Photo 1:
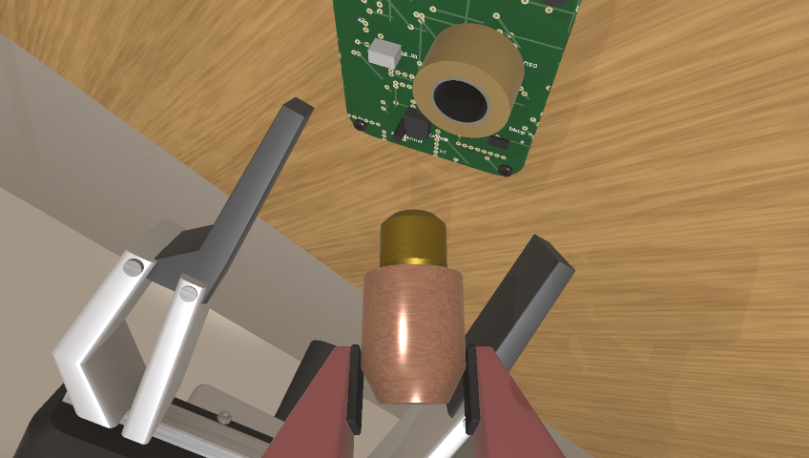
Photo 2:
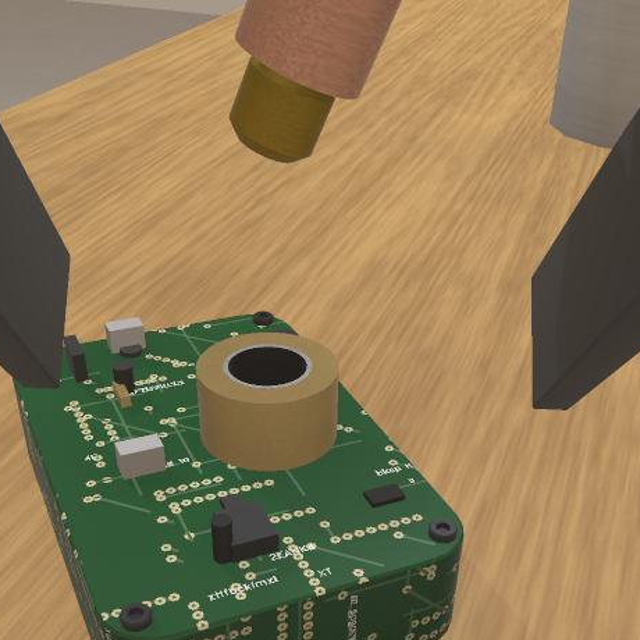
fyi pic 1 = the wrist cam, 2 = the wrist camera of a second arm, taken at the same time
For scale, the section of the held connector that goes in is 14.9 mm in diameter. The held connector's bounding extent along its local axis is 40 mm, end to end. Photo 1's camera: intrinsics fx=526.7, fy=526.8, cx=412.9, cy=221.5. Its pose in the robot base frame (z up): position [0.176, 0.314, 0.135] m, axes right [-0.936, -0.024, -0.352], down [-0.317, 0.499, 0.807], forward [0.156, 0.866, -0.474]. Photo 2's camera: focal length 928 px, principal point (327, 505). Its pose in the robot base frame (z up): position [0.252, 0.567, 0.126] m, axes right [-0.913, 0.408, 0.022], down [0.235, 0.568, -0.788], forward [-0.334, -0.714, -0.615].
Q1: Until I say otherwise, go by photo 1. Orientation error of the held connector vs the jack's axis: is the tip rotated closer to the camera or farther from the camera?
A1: closer
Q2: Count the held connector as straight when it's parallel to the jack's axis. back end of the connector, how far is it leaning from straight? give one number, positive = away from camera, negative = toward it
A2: +6°
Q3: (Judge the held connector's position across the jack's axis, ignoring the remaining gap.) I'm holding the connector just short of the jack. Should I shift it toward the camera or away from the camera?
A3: I should shift it away from the camera.
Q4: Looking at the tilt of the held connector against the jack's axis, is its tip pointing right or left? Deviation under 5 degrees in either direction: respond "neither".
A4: left
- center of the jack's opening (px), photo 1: (460, 102)
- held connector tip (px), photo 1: (413, 218)
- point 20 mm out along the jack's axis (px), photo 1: (435, 157)
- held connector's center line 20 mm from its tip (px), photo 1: (413, 305)
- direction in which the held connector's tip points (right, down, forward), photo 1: [0.00, -0.94, 0.35]
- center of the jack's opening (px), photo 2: (267, 365)
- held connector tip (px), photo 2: (266, 146)
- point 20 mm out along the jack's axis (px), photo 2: (265, 267)
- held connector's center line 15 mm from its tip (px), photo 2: (300, 58)
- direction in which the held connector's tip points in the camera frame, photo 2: [-0.41, 0.72, 0.57]
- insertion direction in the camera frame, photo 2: [-0.02, 0.79, 0.61]
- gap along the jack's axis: 40.0 mm
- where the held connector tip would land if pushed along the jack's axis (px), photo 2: (269, 357)
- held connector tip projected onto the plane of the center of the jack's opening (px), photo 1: (466, 96)
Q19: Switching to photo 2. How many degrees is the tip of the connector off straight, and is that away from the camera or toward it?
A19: 2°, away from the camera
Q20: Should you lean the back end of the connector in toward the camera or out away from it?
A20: away
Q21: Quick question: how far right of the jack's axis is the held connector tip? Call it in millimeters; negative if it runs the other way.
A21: 0.4
